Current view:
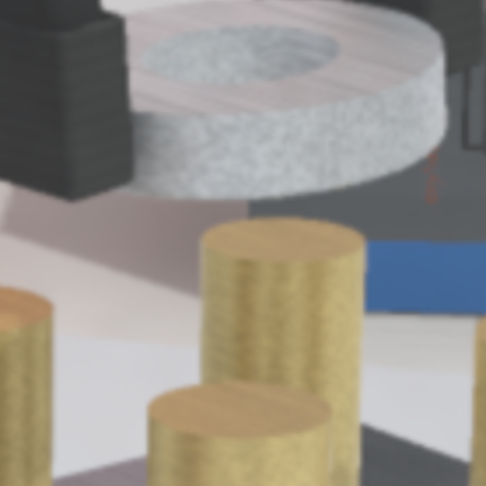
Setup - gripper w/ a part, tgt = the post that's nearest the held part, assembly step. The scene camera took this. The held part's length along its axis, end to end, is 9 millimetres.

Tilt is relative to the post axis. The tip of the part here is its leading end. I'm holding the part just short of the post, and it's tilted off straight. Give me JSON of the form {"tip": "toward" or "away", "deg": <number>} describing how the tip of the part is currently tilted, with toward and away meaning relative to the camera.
{"tip": "away", "deg": 4}
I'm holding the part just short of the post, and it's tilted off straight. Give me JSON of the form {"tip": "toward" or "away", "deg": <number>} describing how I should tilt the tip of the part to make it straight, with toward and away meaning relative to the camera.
{"tip": "toward", "deg": 4}
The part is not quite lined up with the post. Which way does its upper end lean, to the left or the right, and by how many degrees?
To the left, 4°
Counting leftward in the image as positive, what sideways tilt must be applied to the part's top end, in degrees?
-4°
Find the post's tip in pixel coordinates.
(239, 409)
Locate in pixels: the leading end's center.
(244, 136)
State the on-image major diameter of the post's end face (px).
185 px
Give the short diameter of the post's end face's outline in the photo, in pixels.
56 px
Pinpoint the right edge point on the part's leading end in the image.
(445, 127)
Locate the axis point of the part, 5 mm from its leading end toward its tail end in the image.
(242, 89)
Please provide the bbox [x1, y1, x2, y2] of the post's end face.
[147, 381, 332, 438]
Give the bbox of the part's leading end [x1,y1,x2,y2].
[45, 77, 444, 200]
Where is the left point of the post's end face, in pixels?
(147, 407)
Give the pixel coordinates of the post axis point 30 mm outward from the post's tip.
(245, 129)
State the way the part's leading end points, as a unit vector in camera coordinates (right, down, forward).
[0.06, 0.94, 0.34]
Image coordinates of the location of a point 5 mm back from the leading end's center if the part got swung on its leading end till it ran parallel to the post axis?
(245, 88)
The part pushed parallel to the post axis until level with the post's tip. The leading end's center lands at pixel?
(239, 409)
